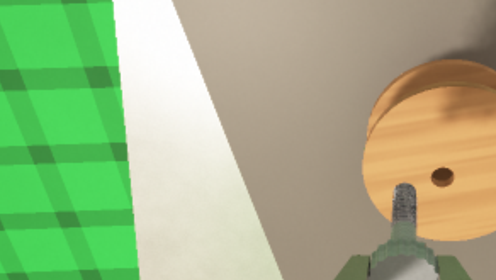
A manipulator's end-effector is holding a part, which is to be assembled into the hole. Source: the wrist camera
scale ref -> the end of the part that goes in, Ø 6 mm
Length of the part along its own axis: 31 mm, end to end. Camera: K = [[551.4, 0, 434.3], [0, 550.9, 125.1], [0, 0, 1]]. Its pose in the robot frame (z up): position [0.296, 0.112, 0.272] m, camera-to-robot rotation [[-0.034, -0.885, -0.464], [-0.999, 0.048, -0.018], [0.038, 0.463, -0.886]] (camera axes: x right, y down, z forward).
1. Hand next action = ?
Move the part 10.8 mm right and 17.7 mm to the far side. Then guide it straight in.
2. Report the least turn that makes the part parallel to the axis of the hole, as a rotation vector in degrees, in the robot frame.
[0, 0, 0]
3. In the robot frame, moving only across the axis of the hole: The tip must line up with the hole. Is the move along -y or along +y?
-y
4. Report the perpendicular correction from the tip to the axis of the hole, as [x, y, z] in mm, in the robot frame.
[-17.8, -10.7, 0.0]
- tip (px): (404, 191)
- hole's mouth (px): (442, 177)
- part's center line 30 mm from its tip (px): (403, 276)
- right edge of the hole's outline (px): (454, 177)
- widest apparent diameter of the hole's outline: 24 px
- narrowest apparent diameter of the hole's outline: 20 px
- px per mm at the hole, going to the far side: 2.6
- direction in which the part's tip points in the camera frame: [-0.04, -0.46, 0.88]
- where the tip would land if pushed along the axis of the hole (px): (405, 129)
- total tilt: 0°
